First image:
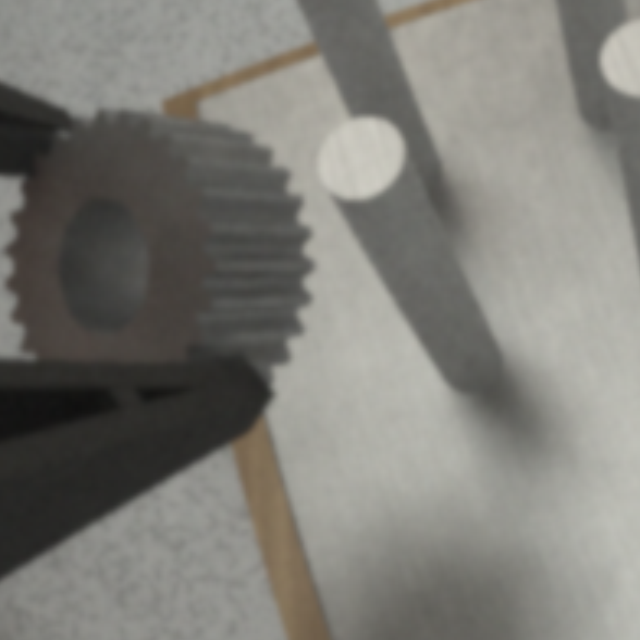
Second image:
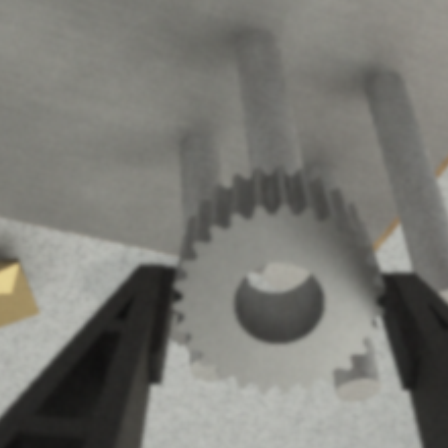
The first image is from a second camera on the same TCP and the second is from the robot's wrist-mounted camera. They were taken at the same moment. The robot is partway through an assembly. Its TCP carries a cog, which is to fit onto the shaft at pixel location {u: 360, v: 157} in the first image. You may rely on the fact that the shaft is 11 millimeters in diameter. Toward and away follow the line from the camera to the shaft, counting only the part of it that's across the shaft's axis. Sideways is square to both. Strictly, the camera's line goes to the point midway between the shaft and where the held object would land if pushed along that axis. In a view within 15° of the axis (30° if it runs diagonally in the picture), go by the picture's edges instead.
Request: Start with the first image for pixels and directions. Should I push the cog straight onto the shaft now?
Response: No. Tilt the cog's back end 27° to the right and 9° away from the viewer, pivoting on its leading end. Move the cog 0.0217 m to the right and 0.0079 m away from the viewer. Then guide it straight on.
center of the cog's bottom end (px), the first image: (206, 266)
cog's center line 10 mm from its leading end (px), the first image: (147, 266)
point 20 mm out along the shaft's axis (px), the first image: (316, 67)
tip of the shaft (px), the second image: (291, 272)
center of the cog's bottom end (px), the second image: (275, 255)
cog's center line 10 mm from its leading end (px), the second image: (277, 283)
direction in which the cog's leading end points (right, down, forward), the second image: [0.02, -0.34, 0.94]
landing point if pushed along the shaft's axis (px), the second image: (267, 193)
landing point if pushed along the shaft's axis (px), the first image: (246, 314)
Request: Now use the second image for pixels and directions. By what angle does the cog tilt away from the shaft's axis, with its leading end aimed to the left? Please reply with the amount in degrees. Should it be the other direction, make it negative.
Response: -1
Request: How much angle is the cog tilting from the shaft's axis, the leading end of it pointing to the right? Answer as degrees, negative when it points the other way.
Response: 1
